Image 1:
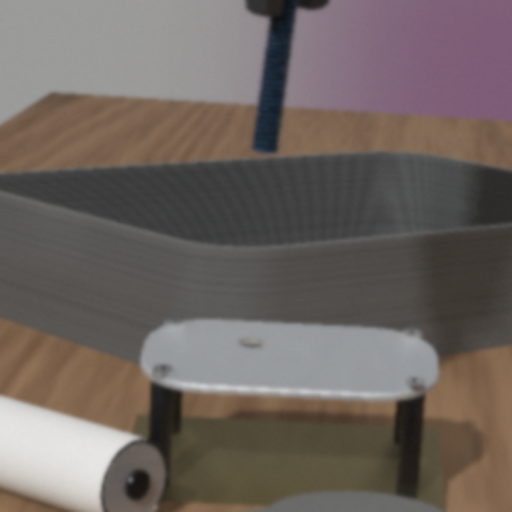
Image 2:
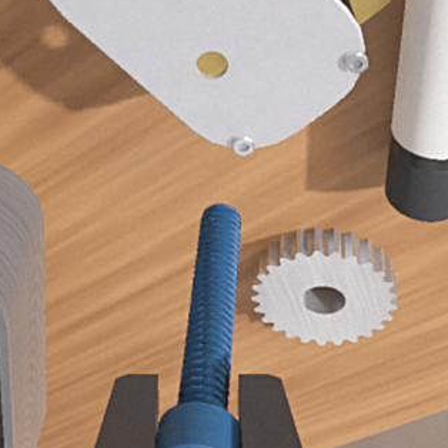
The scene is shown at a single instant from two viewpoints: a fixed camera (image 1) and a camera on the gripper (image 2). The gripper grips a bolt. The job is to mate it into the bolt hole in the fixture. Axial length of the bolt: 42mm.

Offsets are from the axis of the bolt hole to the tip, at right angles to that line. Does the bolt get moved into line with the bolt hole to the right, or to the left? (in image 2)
left
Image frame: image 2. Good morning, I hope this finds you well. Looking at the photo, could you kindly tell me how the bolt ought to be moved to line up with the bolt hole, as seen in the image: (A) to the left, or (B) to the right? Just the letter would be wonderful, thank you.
A
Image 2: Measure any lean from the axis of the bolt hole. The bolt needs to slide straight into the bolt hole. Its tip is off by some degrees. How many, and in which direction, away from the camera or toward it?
2 degrees, away from the camera.
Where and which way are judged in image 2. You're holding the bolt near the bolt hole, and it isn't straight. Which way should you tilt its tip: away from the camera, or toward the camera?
toward
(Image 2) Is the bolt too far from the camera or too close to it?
Too close to the camera, by 1 mm.
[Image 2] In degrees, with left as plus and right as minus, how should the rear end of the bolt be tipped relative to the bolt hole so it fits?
-5°
